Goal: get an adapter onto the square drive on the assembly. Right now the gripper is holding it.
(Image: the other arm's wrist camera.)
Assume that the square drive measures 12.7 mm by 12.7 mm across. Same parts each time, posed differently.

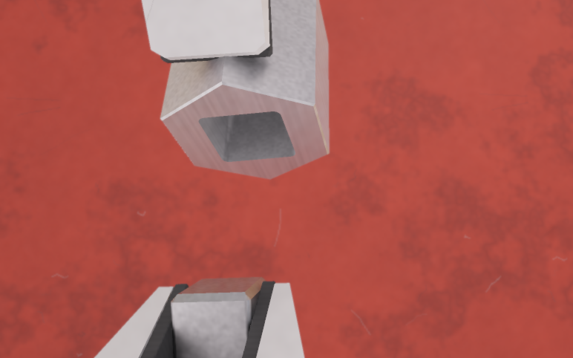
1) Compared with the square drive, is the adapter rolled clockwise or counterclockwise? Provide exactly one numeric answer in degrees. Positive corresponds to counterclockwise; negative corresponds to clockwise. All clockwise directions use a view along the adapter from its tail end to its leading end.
-1.3
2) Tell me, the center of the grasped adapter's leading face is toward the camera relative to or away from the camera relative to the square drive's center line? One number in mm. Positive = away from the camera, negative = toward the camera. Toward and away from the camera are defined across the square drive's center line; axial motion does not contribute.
-1.3
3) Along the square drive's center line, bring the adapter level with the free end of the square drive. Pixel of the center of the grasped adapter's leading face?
(256, 283)

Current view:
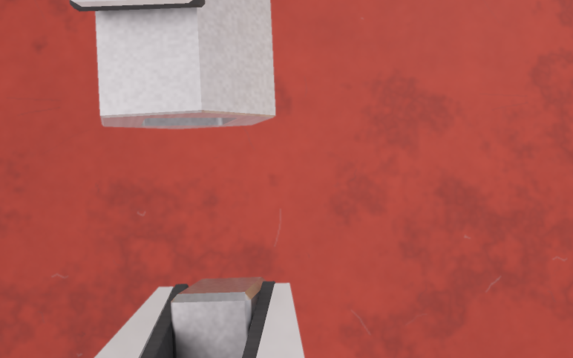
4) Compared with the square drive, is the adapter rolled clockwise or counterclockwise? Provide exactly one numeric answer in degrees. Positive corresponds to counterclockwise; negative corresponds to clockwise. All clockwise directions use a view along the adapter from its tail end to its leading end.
28.9
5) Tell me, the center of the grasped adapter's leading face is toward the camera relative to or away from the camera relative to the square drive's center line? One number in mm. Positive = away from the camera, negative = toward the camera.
-3.0
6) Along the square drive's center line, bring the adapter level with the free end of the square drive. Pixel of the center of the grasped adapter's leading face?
(195, 291)

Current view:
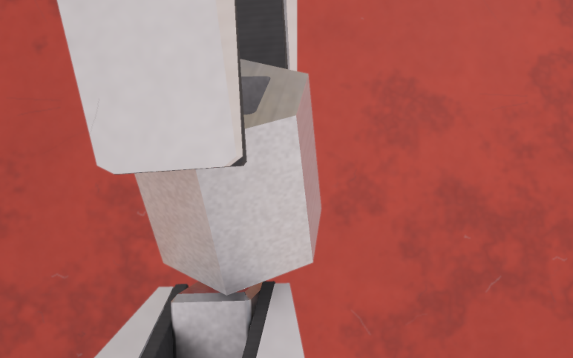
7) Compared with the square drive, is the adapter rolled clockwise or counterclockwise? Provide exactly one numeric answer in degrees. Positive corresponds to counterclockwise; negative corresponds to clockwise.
0.0
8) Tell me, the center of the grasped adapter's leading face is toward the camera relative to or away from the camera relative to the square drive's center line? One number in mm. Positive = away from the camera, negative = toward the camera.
2.8
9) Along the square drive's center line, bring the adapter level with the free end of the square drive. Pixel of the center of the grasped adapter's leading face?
(249, 278)

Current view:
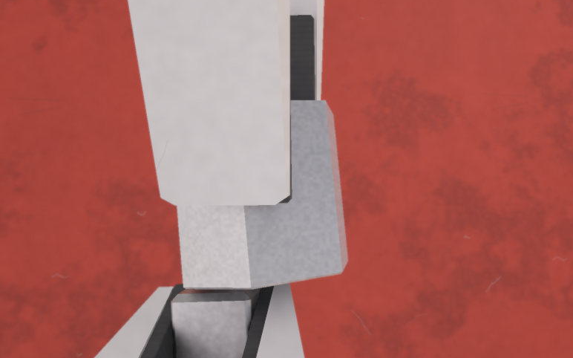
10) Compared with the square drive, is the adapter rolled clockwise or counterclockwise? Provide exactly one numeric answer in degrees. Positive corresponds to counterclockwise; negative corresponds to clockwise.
1.3
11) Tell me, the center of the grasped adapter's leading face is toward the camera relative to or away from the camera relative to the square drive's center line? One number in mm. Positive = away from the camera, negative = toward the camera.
-2.0
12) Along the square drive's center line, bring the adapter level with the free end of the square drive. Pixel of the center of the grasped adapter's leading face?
(272, 282)

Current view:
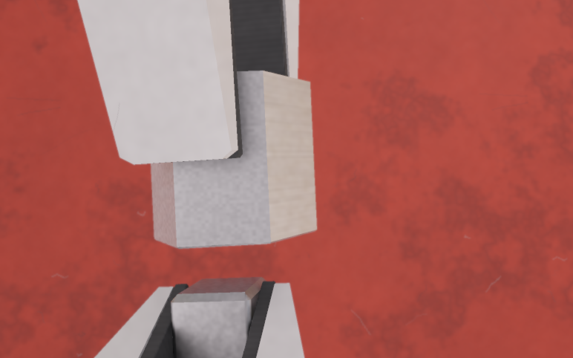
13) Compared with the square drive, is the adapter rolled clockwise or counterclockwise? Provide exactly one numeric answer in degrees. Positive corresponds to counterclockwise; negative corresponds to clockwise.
-22.0
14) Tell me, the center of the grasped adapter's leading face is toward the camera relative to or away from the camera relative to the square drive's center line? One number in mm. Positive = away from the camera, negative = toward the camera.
4.8
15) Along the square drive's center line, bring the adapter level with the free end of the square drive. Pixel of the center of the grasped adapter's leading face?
(238, 277)

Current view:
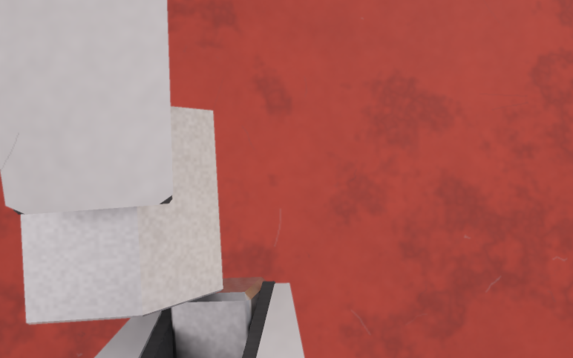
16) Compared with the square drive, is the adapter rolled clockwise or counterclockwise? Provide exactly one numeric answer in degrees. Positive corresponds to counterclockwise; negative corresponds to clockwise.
35.3
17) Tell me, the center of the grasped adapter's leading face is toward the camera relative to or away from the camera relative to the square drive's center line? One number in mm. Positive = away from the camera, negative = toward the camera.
-5.5
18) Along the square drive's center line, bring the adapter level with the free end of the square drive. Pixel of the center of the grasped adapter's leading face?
(126, 304)

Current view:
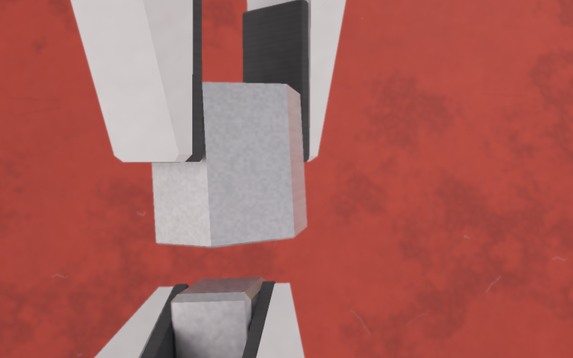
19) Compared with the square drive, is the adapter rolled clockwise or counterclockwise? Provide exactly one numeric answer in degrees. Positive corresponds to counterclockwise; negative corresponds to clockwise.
0.2
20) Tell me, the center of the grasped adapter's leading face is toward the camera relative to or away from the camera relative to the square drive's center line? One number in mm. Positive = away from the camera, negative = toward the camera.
10.8
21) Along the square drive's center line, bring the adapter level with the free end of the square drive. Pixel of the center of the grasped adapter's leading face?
(238, 270)

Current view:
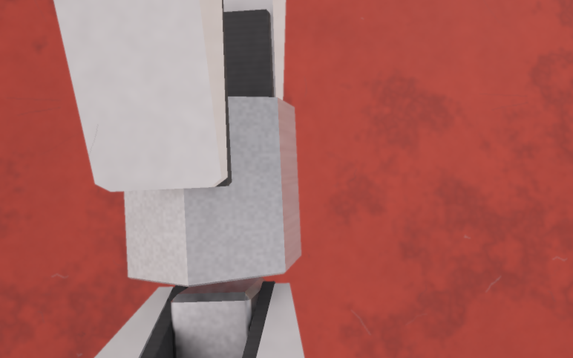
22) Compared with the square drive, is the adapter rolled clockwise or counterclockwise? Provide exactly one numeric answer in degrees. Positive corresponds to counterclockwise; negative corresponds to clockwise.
0.0
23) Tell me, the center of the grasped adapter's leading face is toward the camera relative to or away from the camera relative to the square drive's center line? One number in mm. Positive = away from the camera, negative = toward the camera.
0.0
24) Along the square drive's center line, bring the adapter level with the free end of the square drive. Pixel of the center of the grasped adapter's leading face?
(222, 284)
